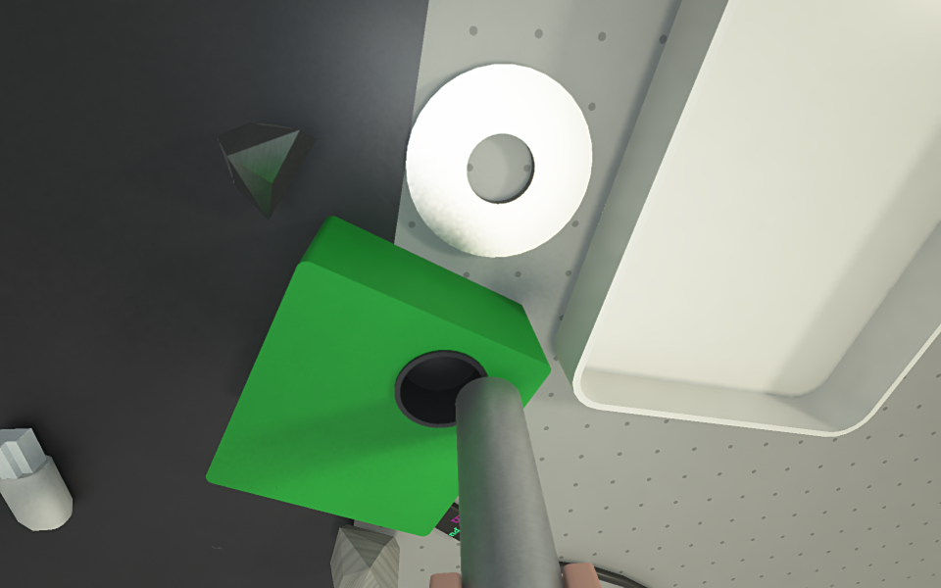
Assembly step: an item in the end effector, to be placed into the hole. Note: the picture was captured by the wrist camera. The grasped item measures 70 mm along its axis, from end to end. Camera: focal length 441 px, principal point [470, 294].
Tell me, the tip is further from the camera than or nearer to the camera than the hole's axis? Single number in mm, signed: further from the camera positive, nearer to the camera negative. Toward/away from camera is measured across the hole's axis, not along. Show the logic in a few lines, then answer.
Tip at [488, 403], hole at [442, 391]
Gap along the axis ≈ 0.7 mm
Pushed straight in, it lands at [488, 401]
Its miss has a component of 17.0 px further from the camera
Scale that way ≈ 2.74 px/mm
Offset = 17.0 / 2.74 = 6.2 mm
=> 6.2
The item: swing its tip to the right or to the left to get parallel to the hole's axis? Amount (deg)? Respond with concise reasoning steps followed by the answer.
Tip at [488, 403]
30 mm back along its center line: [500, 492]
If it were straight, that would be at [507, 491]
The difference has a component of 7.7 px to the left
At about 4.39 px/mm, that's 7.7 / 4.39 = 1.8 mm
Its tail end leans asin(1.8 / 30) = 3° that way, so its tip points to the right
=> 3° left
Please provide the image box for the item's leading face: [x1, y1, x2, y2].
[455, 377, 520, 427]
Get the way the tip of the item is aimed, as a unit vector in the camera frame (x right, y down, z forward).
[-0.05, -0.46, 0.89]
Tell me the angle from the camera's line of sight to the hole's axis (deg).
39
